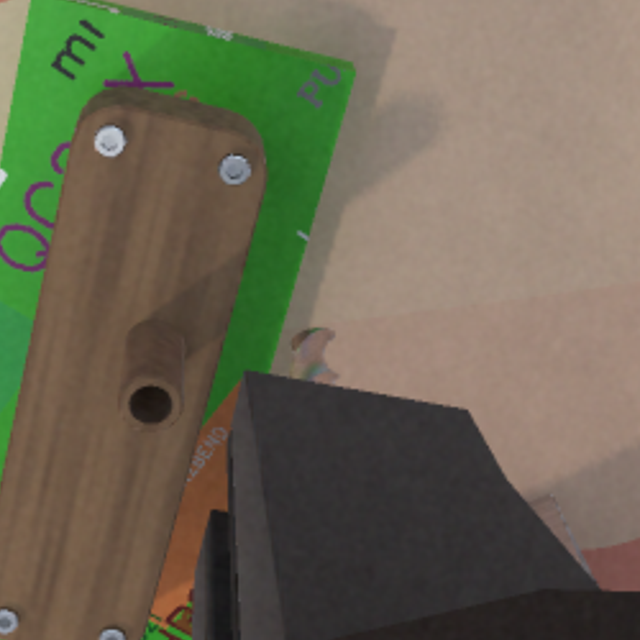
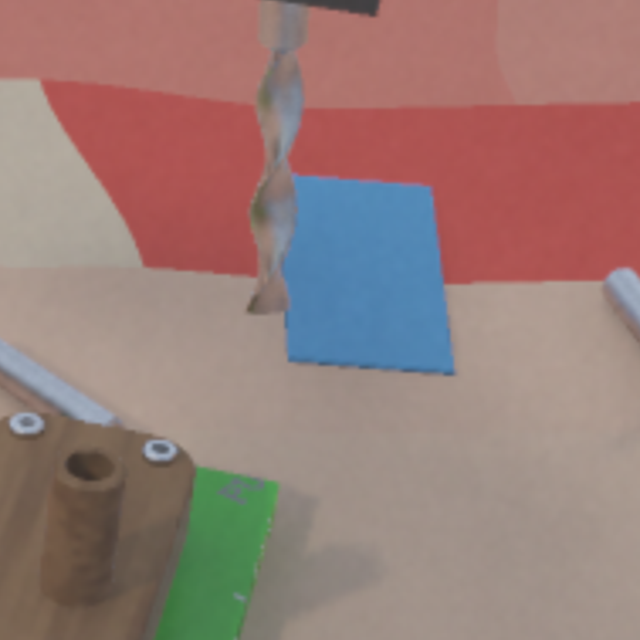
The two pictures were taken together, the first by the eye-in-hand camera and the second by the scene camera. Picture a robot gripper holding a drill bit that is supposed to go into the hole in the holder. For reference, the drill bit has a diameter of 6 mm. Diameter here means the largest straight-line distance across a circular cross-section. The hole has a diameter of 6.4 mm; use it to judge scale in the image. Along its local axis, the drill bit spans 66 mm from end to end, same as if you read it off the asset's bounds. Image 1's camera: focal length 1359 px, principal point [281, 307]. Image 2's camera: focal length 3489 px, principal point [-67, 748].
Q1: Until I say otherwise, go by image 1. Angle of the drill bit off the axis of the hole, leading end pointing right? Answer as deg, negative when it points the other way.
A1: 4

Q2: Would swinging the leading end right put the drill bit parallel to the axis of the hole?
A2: no

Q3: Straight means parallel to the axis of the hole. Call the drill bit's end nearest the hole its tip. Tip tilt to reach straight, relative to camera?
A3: 6° toward the camera.

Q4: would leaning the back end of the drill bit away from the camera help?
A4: yes

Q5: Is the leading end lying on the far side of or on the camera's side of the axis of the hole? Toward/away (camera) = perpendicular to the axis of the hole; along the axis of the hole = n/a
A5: camera's side

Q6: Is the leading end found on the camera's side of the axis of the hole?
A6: yes

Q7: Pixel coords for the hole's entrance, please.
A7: [150, 405]

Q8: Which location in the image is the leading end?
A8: [313, 338]

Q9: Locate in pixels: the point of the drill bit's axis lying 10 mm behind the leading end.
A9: [313, 365]

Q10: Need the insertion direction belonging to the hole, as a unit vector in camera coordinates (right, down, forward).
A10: [-0.05, -0.42, 0.91]

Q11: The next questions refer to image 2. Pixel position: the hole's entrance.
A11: [89, 466]

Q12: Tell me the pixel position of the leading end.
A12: [267, 309]

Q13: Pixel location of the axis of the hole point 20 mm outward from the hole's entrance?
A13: [105, 333]

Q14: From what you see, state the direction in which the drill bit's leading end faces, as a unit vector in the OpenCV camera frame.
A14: [0.00, 0.83, 0.56]

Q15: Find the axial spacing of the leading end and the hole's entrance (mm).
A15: 13.7

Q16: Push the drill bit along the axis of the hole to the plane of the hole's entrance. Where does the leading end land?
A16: [254, 397]

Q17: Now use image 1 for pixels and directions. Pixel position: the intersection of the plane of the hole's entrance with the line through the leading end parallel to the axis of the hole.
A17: [306, 295]
